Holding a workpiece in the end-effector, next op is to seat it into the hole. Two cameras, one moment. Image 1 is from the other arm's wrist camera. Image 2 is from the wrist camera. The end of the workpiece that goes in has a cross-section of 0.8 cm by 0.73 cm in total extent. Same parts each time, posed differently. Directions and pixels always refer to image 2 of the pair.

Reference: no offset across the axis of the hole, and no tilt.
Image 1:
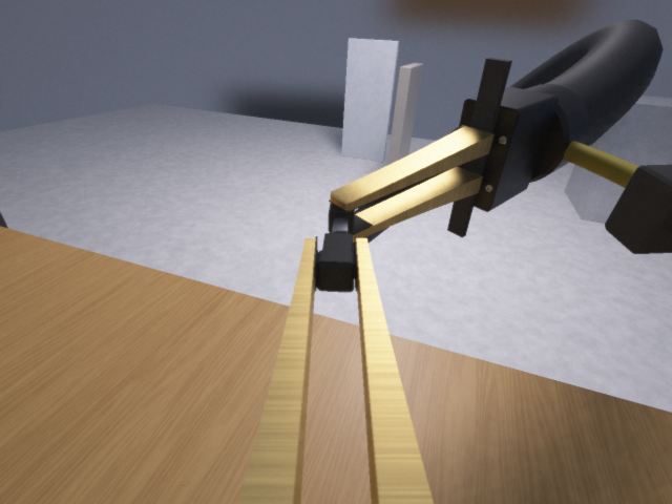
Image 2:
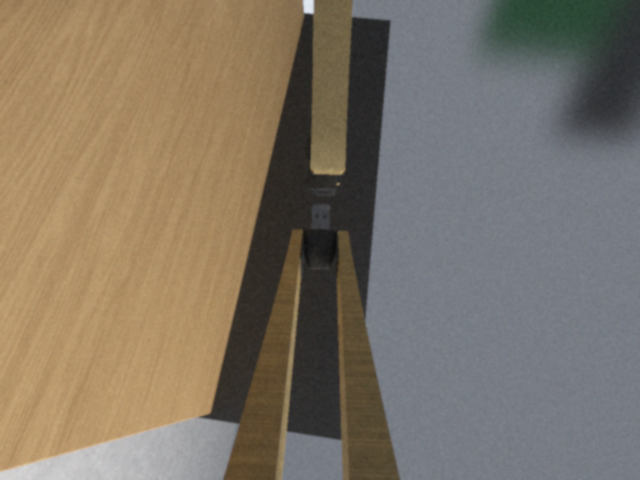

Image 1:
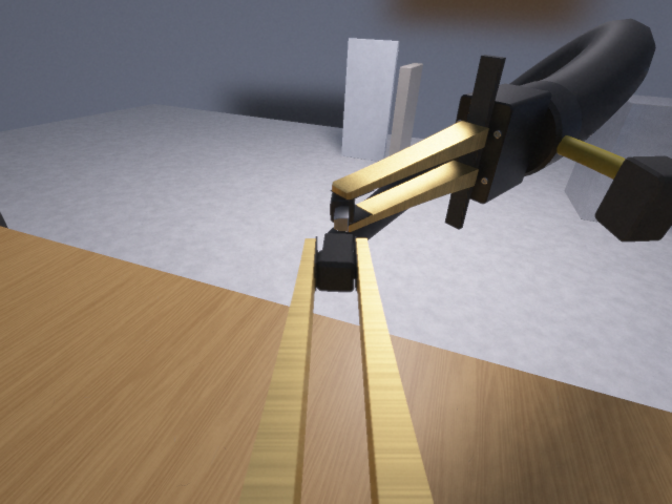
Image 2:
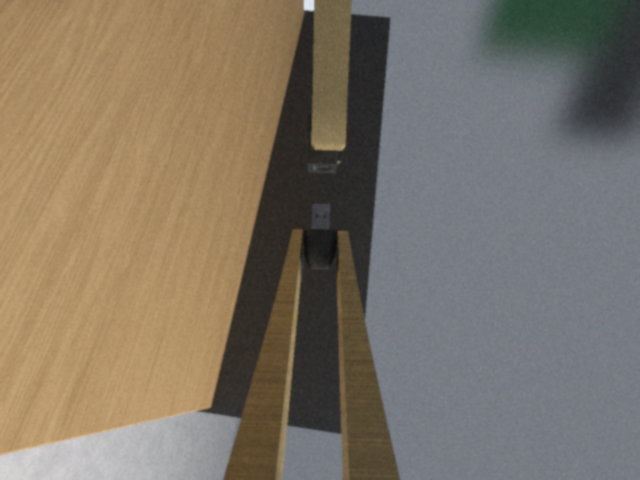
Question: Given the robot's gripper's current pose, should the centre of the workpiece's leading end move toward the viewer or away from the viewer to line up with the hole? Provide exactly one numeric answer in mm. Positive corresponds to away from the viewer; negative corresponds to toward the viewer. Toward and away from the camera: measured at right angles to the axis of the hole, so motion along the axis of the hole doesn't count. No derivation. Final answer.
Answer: 0.0

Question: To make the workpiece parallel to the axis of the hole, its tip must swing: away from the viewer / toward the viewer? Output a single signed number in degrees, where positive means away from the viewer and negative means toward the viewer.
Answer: 0
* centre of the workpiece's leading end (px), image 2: (321, 205)
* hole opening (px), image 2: (322, 168)
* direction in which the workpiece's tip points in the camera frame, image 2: [0.03, -0.99, 0.13]

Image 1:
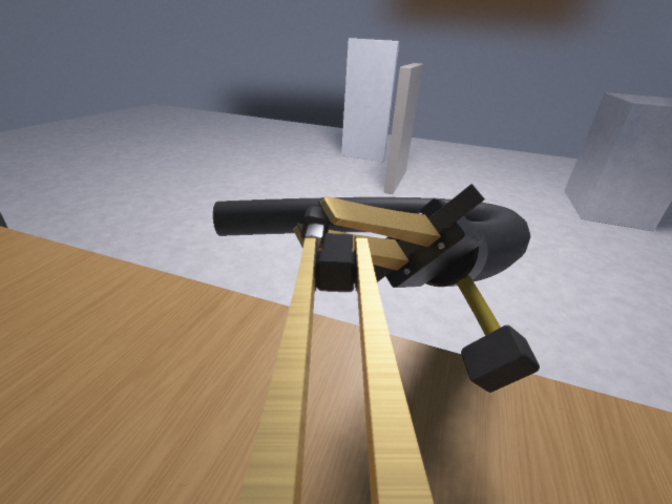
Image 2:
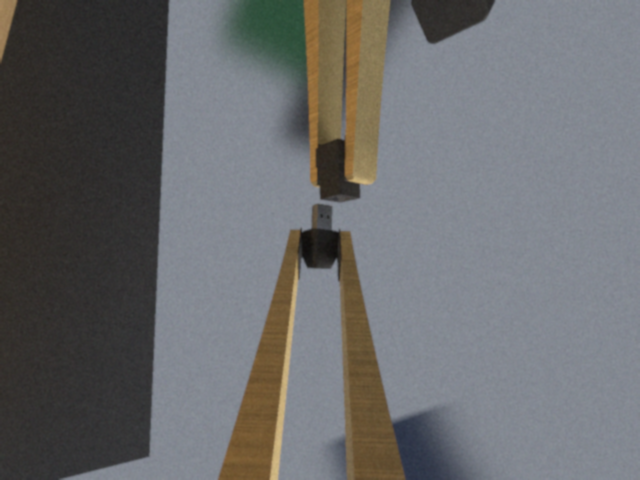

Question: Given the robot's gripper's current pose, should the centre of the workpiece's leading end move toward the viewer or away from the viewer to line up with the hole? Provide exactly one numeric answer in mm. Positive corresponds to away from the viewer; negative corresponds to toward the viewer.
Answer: -9.0

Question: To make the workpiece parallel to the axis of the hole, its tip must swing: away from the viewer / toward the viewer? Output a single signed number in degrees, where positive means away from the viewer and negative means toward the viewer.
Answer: -3
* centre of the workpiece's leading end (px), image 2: (321, 205)
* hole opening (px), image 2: (340, 198)
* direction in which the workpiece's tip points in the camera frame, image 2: [0.03, -0.99, 0.13]

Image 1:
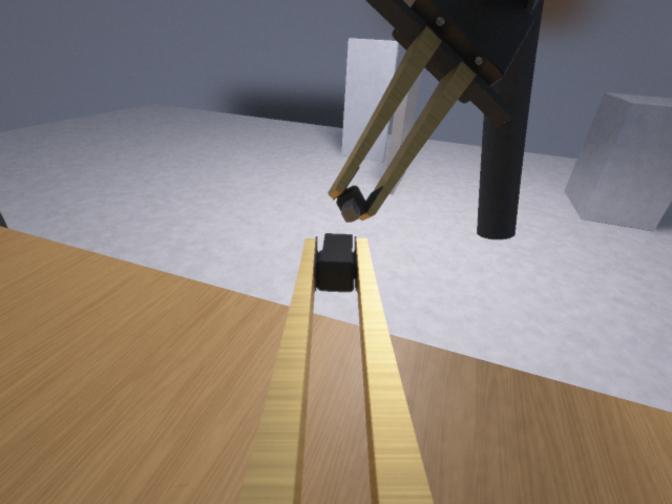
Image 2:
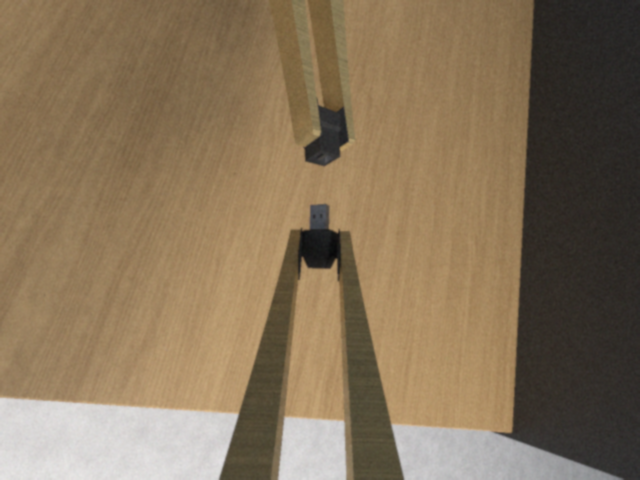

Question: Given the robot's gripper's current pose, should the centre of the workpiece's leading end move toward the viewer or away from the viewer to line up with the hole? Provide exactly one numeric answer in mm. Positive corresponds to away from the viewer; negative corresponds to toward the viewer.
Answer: 3.6

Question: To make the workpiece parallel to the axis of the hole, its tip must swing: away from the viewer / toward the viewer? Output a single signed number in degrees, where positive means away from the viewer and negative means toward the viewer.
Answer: 4
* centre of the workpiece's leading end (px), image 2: (321, 205)
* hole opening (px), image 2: (322, 158)
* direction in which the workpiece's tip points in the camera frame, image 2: [0.03, -0.99, 0.13]

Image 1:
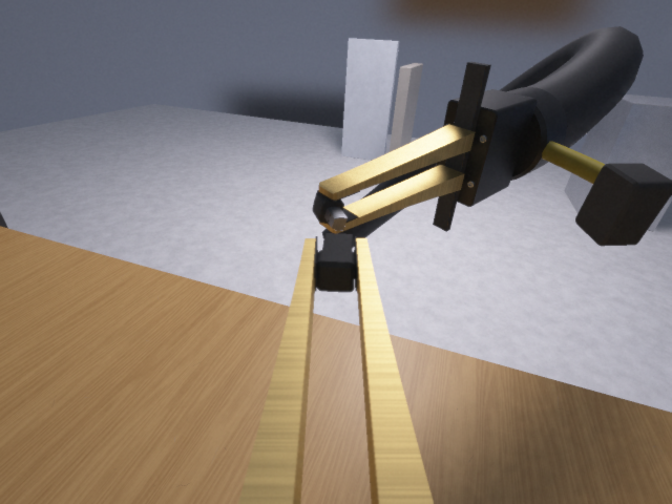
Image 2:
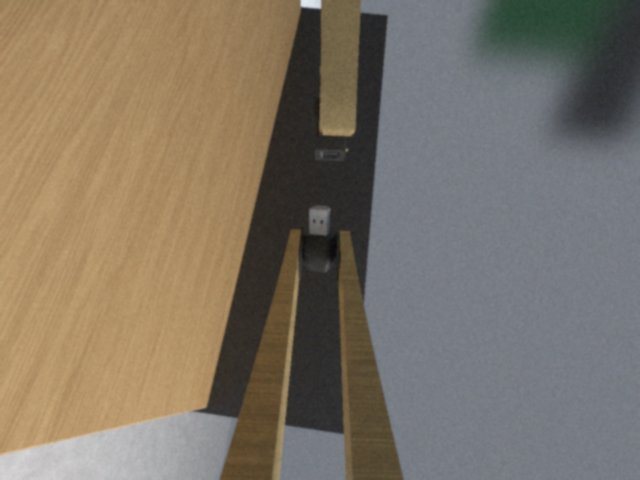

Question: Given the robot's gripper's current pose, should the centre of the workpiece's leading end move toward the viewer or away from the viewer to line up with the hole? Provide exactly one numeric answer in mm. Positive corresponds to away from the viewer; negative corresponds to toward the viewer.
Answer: -1.0

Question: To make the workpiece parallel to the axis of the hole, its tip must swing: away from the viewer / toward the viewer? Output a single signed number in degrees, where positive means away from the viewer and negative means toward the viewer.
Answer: 24
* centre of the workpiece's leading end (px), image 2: (320, 207)
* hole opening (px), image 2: (329, 155)
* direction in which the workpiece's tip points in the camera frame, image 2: [0.02, -0.96, -0.29]
